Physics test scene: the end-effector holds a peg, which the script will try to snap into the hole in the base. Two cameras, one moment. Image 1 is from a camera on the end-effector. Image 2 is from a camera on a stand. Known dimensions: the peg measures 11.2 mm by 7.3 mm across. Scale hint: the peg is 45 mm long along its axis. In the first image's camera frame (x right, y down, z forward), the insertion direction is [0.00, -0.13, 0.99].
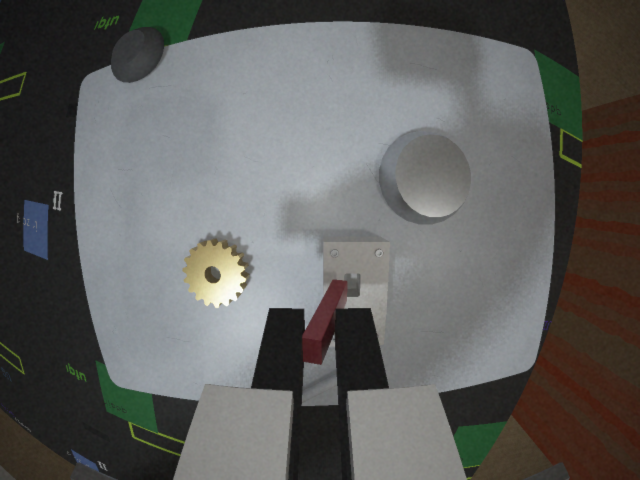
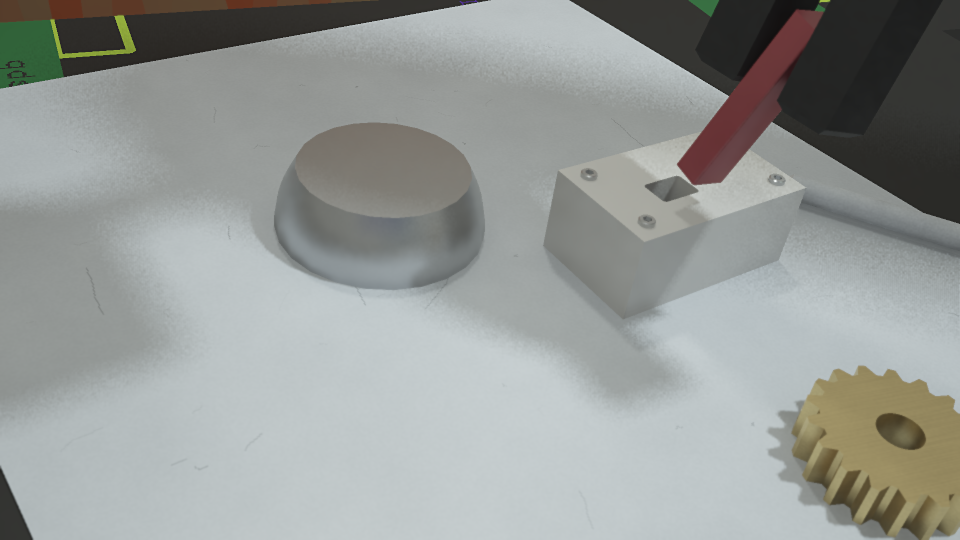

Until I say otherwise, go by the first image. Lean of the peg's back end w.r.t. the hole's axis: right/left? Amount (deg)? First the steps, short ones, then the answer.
Leading end at (339, 290)
30 mm back along its center line: (323, 326)
If it were straight, that would be at (344, 314)
The difference has a component of 25.0 px left
At about 2.64 px/mm, that's 25.0 / 2.64 = 9.5 mm
Its back end leans asin(9.5 / 30) = 18° that way, so its leading end points right
So: Left, 18 deg
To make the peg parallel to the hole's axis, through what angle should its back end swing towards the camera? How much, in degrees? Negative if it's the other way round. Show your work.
Leading end at (339, 290)
30 mm back along its center line: (323, 326)
If it were straight, that would be at (344, 314)
The difference has a component of 7.7 px farther from the camera
At about 2.41 px/mm, that's 7.7 / 2.41 = 3.2 mm
Its back end leans asin(3.2 / 30) = 6° that way, so its leading end points closer to the camera
So: +6
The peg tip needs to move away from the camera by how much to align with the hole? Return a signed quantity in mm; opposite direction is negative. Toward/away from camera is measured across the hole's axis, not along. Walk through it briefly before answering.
The first image: leading end at (339, 290), hole at (352, 285)
The second image: leading end at (699, 173), hole at (671, 188)
Let g be the gap along the axis, d the offset away from the first image's camera, and s the offset to the right in the first image
s ≈ -6.5 mm
In the first image it looks 0.2 mm out along the axis: 0.3 g + 0.95 d + 0.07 s = 0.2
In the second image it looks 5.2 mm out along the axis: 0.86 g + 0.47 d + 0.19 s = 5.2
Solving: g = 8.6 mm, d = -2.0 mm
So: +2.0
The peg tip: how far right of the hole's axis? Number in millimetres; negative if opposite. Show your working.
Leading end at (339, 290), hole at (352, 285)
Gap along the axis ≈ 8.6 mm
Pushed straight in, it lands at (338, 285)
Its miss has a component of 13.1 px left
Scale that way ≈ 2.0 px/mm
Offset = 13.1 / 2.0 = 6.6 mm
So: -6.6
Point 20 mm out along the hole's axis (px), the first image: (357, 298)
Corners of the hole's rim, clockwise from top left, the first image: (344, 273), (360, 273), (359, 296), (343, 296)
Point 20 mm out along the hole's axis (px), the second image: (691, 118)
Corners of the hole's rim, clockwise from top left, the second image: (642, 185), (678, 174), (700, 191), (664, 202)
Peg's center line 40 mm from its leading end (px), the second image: (805, 41)
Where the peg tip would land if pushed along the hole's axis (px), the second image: (690, 202)
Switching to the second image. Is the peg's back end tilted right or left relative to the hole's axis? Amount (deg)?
Right, 19 deg
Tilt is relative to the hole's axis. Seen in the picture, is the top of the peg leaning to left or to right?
right
